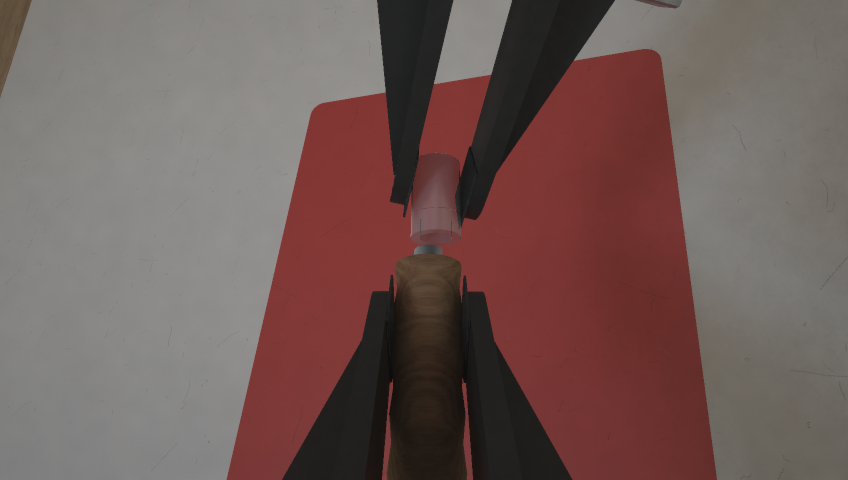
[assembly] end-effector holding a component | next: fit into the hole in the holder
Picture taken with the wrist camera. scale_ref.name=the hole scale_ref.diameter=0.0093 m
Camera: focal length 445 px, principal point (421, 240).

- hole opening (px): (435, 238)
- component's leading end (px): (428, 250)
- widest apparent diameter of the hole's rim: 32 px
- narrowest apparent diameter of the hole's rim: 11 px
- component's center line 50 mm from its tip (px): (427, 430)
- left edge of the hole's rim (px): (419, 238)
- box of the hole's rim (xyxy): [419, 232, 451, 243]
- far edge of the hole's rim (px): (435, 243)
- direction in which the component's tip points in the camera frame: [0.01, -0.90, 0.43]
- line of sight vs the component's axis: 66°
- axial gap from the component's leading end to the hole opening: 2 mm
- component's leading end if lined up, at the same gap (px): (435, 243)
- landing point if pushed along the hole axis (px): (428, 245)

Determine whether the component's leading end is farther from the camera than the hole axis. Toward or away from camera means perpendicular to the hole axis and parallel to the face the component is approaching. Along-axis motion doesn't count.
yes

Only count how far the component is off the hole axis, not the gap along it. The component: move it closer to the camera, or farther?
Closer

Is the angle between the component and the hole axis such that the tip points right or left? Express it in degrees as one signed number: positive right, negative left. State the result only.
0

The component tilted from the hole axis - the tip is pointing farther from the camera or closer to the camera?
farther

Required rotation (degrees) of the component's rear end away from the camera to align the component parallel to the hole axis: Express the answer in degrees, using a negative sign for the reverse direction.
+6

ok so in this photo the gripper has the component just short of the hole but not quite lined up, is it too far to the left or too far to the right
too far to the left

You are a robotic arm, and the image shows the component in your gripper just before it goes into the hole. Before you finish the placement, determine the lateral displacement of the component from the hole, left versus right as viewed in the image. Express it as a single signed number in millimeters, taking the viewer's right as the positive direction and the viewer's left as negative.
-2 mm
